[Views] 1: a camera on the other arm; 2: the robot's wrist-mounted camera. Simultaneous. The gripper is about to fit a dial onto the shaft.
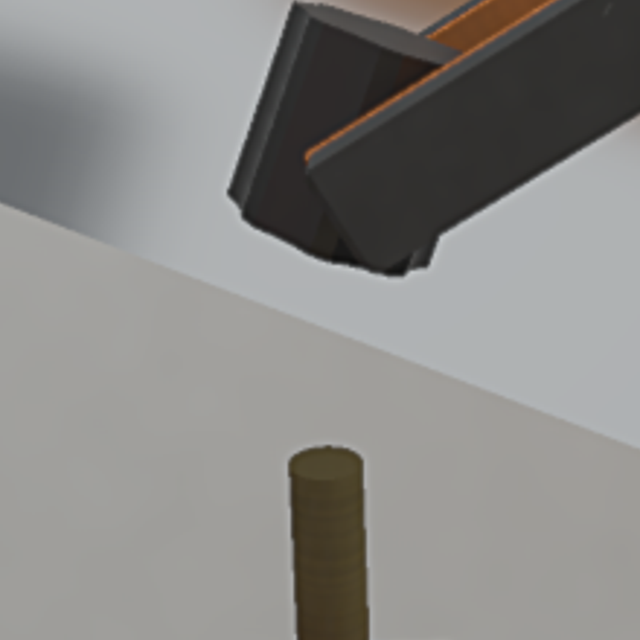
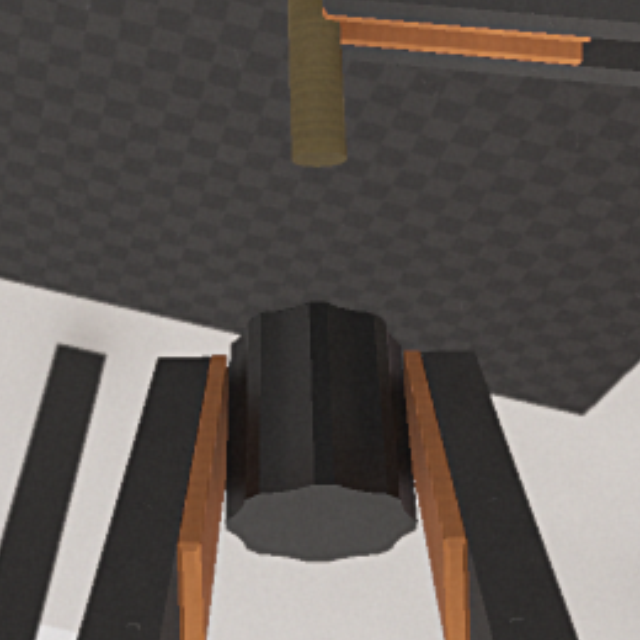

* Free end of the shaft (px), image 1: (325, 462)
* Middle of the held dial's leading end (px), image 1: (326, 230)
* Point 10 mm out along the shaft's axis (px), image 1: (321, 368)
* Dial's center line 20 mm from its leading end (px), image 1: (393, 44)
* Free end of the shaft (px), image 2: (319, 159)
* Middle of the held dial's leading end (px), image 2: (315, 346)
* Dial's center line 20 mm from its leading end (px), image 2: (320, 518)
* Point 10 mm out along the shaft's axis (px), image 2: (322, 233)
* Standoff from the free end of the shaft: 23.9 mm
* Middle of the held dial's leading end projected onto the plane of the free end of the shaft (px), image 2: (308, 157)
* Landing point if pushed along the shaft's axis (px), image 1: (335, 455)
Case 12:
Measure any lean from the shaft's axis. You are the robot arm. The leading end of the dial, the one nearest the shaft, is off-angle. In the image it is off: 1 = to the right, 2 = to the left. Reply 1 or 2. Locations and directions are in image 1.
2
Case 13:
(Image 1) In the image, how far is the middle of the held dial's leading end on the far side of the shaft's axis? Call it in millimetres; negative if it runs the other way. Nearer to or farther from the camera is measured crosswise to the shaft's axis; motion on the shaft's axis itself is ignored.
+1.4
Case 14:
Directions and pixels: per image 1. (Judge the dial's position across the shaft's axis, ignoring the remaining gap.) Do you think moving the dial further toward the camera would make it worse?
No
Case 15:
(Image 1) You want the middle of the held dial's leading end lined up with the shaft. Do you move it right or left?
Left
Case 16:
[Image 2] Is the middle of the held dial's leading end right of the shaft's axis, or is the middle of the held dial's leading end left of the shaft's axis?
Left
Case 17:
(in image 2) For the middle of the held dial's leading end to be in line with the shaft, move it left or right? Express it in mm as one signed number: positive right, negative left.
+1.4
